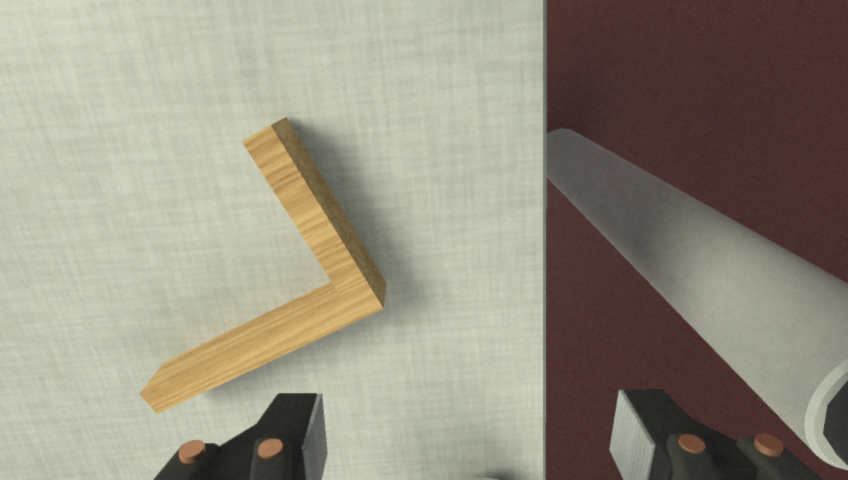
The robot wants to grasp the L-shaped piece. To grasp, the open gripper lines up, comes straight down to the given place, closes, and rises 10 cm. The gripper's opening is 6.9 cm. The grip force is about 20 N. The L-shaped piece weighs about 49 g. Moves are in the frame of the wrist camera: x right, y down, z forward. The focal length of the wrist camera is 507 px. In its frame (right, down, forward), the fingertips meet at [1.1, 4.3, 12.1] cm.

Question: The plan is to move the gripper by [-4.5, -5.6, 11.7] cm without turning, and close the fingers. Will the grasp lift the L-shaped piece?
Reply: Yes

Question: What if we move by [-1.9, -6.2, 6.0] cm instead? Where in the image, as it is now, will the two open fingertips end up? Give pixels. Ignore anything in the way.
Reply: [304, 188] and [498, 187]

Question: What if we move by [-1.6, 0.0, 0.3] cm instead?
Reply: [261, 419] and [543, 416]

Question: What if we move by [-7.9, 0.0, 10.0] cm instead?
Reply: [187, 340] and [346, 338]

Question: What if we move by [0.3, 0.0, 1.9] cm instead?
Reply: [348, 398] and [598, 396]

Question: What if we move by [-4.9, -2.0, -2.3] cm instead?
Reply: [44, 363] and [403, 359]

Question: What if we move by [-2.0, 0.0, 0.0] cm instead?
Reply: [240, 423] and [529, 420]
